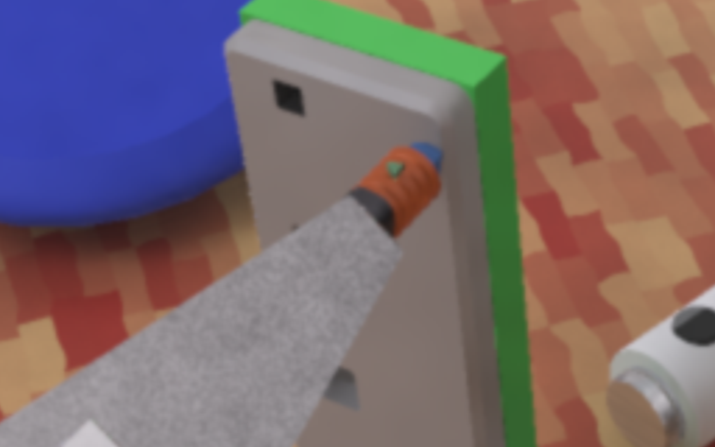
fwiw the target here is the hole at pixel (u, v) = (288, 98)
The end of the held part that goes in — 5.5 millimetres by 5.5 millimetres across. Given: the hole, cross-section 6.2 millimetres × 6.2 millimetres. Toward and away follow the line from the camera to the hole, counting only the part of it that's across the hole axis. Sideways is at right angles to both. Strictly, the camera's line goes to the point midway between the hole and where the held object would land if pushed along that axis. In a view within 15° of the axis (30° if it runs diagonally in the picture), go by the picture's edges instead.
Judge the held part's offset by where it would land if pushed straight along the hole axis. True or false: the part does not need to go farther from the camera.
False

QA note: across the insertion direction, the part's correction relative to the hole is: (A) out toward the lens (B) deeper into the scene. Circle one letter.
B

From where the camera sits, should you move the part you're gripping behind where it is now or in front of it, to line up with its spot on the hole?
Behind

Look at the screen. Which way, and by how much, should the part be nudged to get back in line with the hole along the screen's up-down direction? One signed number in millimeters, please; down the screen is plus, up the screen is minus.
-23.1 mm

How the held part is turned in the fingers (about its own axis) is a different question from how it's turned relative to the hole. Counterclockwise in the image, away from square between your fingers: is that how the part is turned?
Yes

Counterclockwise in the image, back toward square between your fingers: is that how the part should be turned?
No
